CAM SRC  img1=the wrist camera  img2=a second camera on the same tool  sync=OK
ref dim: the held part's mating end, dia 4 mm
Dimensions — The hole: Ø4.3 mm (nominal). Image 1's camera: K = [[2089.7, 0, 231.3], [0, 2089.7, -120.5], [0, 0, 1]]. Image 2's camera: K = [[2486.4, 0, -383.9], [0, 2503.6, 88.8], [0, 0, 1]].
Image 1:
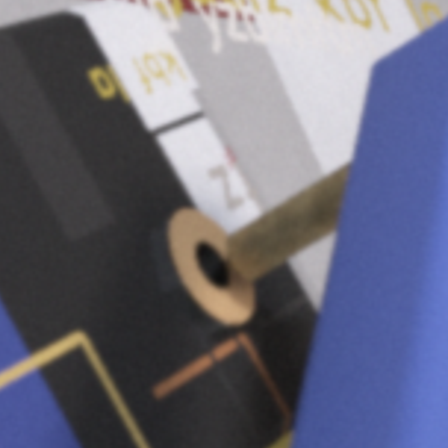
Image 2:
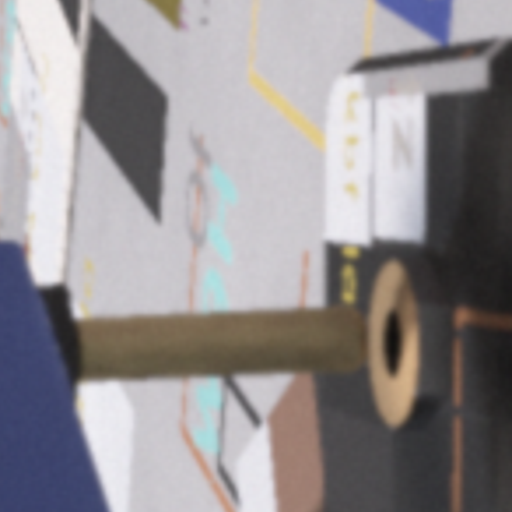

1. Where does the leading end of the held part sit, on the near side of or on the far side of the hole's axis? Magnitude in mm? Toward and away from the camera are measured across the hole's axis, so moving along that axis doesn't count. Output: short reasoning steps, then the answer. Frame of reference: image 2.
Image 2: tip at (361, 338), hole at (393, 343)
Image 1: tip at (237, 259), hole at (212, 265)
Let g be the gap along the axis, d the offset away from image 2's camera, and s the offset downward in image 2
s ≈ -0.3 mm
In image 2 it looks 1.9 mm out along the axis: 0.96 g + 0.28 d = 1.9
In image 1 it looks 0.6 mm across the axis (down is positive): -1.0 d + 0.04 s = 0.6
Solving: g = 2.2 mm, d = -0.6 mm
Answer: Near side, 0.6 mm

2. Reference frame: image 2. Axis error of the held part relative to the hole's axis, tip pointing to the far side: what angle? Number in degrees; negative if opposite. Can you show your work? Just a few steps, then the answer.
If it were straight, the held part would be seen about 74° from end-on
It's seen about 74° from end-on
Its rear end leans 74 - 74 = 0°
Answer: 0
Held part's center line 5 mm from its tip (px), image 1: (284, 231)
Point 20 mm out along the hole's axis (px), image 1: (410, 144)
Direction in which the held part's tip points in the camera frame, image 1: [-0.72, 0.52, 0.46]
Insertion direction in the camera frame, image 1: [-0.75, 0.53, 0.40]
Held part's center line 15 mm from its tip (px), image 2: (115, 348)
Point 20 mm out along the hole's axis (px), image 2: (66, 336)
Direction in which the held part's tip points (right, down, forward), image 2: [1.00, -0.04, -0.01]
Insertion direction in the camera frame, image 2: [1.00, 0.02, -0.02]
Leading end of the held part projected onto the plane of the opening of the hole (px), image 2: (396, 338)
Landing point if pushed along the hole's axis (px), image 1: (217, 271)
